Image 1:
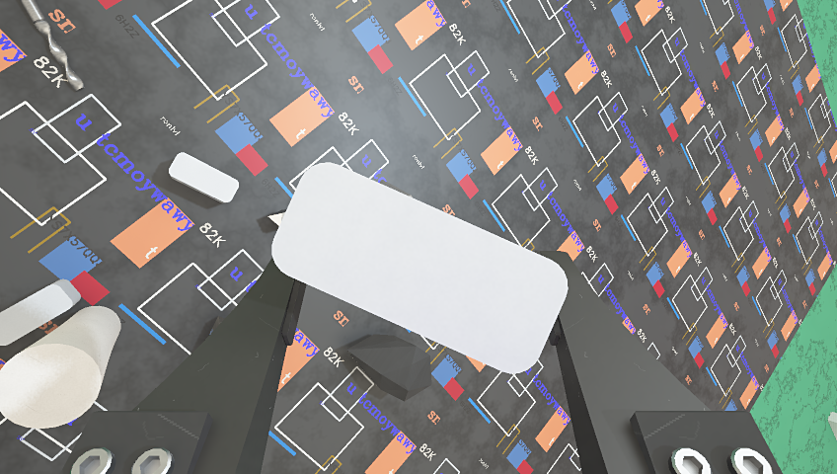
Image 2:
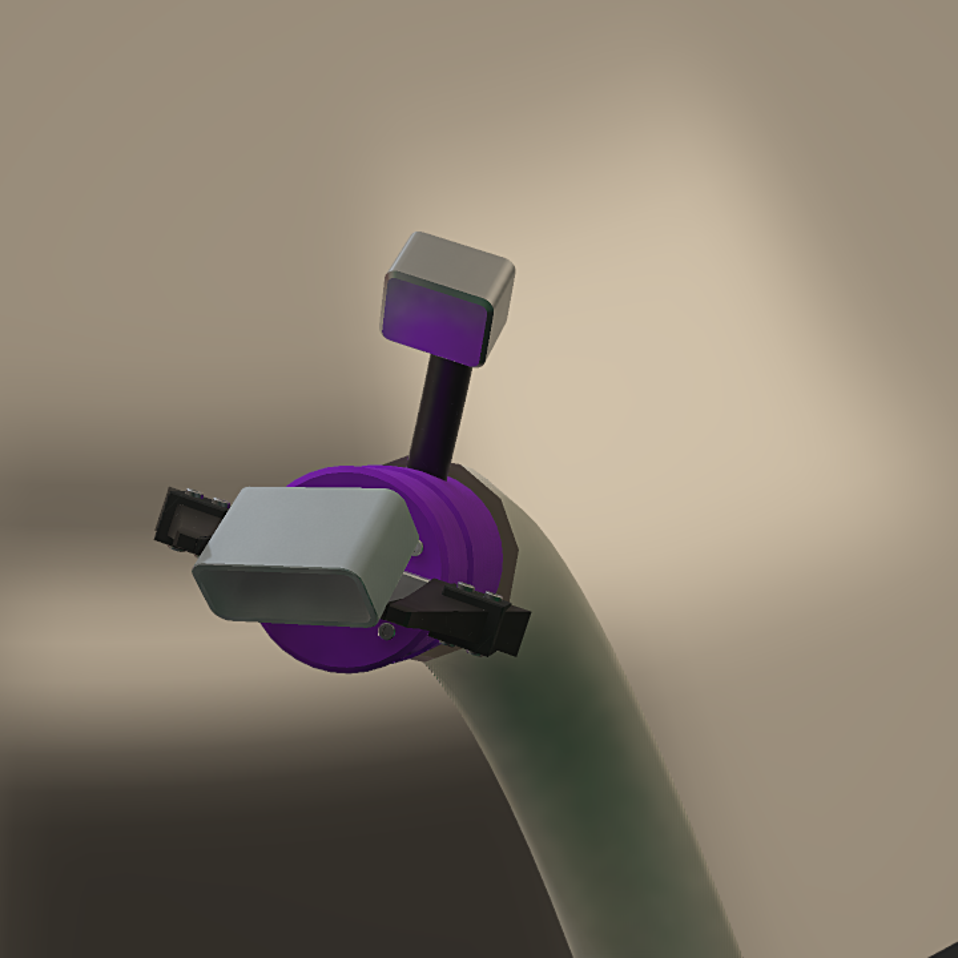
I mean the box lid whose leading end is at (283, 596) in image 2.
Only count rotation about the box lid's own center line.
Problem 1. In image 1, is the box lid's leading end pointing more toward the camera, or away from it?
away

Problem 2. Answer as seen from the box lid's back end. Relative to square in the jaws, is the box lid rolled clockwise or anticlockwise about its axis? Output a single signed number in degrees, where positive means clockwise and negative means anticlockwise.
24

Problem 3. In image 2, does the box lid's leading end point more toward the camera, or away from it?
toward

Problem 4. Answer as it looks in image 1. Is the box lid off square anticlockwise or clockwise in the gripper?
clockwise
